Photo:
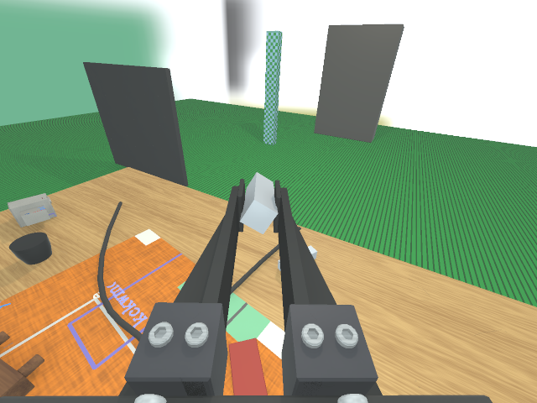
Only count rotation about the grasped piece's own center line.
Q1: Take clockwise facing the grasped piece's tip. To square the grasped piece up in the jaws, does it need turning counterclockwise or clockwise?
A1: clockwise

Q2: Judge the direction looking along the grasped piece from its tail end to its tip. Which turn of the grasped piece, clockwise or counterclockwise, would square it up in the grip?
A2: counterclockwise

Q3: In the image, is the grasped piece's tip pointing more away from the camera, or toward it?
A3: away

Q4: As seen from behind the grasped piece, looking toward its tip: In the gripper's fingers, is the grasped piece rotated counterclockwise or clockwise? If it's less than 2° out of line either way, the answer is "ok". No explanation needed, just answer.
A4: clockwise

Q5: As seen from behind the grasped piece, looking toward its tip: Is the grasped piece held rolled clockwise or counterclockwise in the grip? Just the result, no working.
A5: clockwise
